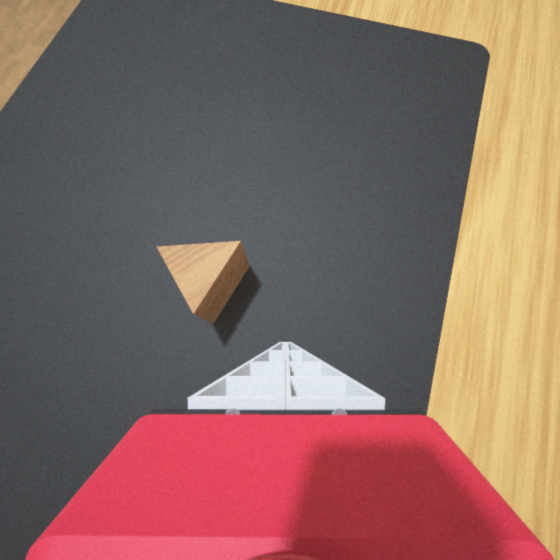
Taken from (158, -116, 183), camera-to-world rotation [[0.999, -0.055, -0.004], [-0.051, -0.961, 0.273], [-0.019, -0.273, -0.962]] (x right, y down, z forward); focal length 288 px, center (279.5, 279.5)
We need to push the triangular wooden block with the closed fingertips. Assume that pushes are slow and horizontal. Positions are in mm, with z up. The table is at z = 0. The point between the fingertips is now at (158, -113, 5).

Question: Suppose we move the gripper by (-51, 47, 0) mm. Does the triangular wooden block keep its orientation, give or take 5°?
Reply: No
